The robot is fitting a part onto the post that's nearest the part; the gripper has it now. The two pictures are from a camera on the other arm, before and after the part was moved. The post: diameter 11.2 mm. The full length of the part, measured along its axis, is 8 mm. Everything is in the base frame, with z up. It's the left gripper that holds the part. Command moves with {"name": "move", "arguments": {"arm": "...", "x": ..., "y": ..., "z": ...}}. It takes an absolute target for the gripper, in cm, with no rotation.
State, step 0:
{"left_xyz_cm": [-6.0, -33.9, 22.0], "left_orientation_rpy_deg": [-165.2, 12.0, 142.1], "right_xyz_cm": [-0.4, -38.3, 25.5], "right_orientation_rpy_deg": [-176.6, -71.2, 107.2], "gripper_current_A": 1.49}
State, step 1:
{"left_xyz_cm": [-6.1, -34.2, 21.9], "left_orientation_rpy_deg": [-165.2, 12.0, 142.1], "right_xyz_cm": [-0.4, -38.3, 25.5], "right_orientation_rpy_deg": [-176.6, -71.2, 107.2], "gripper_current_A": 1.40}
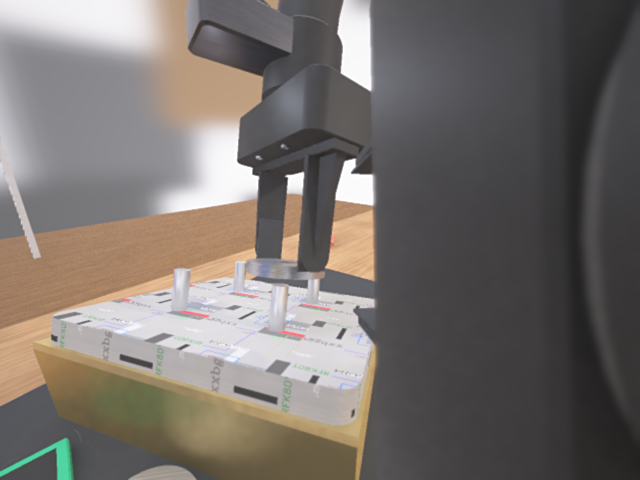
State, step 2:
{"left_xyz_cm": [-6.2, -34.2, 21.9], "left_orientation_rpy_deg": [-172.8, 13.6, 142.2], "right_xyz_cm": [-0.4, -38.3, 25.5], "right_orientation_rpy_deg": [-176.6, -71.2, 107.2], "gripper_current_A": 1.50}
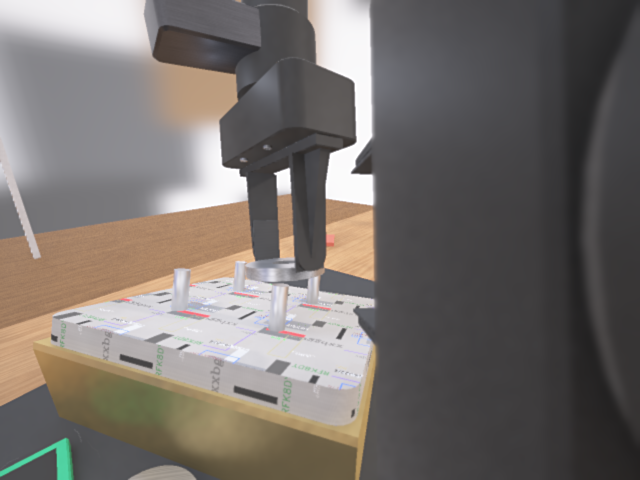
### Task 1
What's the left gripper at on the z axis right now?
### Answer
21.9 cm
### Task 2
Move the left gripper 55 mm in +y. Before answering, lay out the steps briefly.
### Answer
Now at [-6.2, -34.2, 21.9]
Move by [0.0, 5.5, 0.0]
x: -6.2 + 0.0 = -6.2
y: -34.2 + 5.5 = -28.7
z: 21.9 + 0.0 = 21.9
=> {"name": "move", "arguments": {"arm": "left", "x": -6.2, "y": -28.7, "z": 21.9}}
